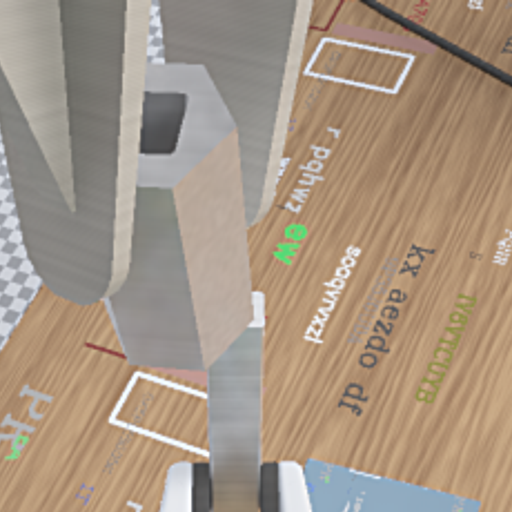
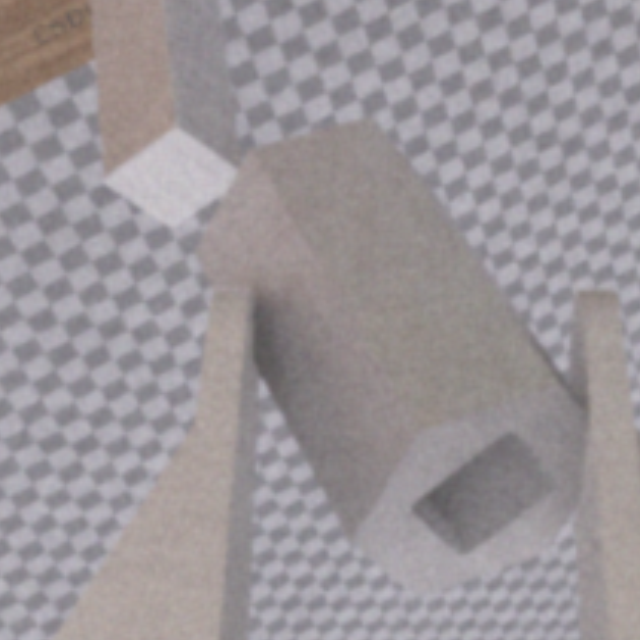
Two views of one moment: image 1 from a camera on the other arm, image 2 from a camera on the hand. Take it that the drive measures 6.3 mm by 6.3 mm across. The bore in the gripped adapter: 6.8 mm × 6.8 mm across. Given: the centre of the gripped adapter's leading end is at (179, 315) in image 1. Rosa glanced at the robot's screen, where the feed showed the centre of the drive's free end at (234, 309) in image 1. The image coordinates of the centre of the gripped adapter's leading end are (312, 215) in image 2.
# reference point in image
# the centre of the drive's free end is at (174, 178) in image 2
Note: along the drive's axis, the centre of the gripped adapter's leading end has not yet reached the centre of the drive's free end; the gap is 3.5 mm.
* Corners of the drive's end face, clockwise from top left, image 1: (205, 292), (263, 292), (264, 327), (204, 327)
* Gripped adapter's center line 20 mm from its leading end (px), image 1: (149, 163)
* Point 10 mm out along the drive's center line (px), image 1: (234, 226)
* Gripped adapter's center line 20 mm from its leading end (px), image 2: (452, 439)
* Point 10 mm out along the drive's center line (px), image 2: (188, 304)
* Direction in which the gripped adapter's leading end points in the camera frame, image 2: [-0.41, -0.61, 0.67]
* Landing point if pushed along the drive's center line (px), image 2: (305, 173)
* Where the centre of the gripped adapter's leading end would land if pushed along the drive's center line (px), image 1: (181, 343)
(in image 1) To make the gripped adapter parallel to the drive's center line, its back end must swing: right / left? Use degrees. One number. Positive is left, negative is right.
-5
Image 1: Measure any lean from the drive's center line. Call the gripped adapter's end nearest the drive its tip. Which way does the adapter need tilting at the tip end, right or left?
Left
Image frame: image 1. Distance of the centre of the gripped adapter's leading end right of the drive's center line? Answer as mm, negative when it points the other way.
-6
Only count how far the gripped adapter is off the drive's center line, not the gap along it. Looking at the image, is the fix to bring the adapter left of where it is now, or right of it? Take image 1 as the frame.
The fix is to bring it right.
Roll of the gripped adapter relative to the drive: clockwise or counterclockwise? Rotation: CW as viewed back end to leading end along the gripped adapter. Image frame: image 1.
Clockwise
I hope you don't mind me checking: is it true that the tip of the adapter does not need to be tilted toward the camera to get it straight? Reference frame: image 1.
No
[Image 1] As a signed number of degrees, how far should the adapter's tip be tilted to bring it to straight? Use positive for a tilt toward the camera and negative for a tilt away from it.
+16°
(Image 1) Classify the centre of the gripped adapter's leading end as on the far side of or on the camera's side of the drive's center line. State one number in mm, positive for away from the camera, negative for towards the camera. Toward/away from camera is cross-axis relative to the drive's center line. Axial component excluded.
-6
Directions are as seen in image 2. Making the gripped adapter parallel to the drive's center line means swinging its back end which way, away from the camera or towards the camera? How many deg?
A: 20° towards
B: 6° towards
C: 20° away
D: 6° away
D
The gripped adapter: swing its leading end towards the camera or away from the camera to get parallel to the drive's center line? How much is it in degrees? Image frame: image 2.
Towards, 6°
